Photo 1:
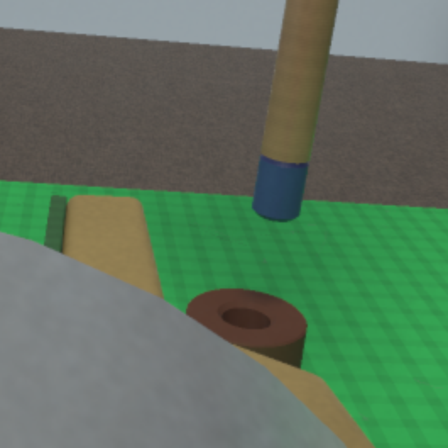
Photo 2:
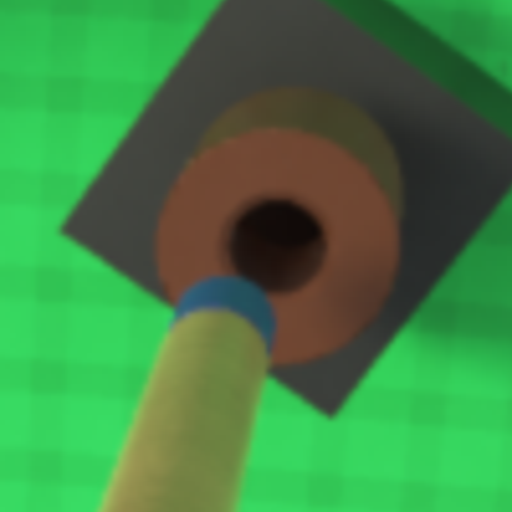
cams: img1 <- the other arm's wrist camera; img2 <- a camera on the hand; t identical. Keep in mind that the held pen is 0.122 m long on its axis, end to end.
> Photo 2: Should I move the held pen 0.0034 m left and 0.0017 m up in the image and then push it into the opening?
No. That move goes the wrong way. Move the held pen 0.0034 m right and 0.0017 m up in the image. Then guide it straight in.
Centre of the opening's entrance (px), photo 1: (246, 314)
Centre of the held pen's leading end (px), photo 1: (274, 214)
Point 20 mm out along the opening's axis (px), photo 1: (259, 224)
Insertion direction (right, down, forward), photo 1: [-0.10, 0.95, 0.31]
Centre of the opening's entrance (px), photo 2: (277, 249)
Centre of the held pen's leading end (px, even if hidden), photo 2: (225, 322)
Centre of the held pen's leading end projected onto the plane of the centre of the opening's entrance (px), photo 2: (244, 266)
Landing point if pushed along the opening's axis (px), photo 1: (259, 322)
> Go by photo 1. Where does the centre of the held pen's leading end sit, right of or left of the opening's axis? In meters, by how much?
Right, 0.0028 m
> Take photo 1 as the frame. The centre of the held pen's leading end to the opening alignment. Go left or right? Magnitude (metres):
Left, 0.0028 m
